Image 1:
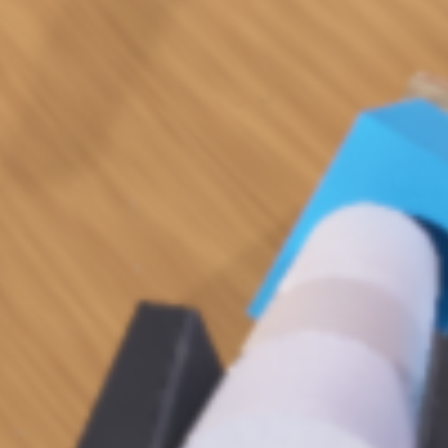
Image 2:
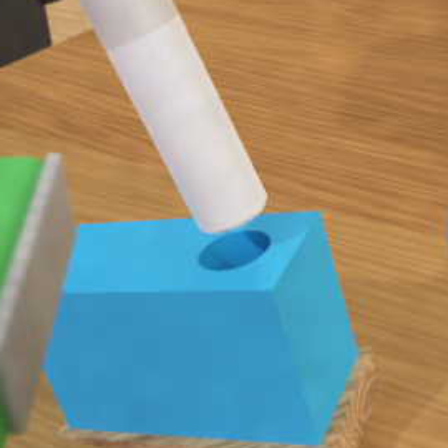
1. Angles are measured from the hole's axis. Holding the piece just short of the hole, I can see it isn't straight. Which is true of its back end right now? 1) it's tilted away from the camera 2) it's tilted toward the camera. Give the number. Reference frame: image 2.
1
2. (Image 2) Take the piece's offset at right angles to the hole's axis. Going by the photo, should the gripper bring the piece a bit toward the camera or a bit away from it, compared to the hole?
A bit away from the camera, 2.7 mm.
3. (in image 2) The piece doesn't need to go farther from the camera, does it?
Yes, it does.
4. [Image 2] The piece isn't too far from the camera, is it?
No, it isn't.
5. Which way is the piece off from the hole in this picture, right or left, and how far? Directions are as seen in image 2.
Right, 2.4 mm
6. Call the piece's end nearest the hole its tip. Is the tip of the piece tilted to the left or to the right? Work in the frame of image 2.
The tip is tilted to the right.
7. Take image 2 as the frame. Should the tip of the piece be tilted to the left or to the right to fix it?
The tip should be tilted to the left.
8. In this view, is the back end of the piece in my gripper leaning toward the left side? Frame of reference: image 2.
Yes
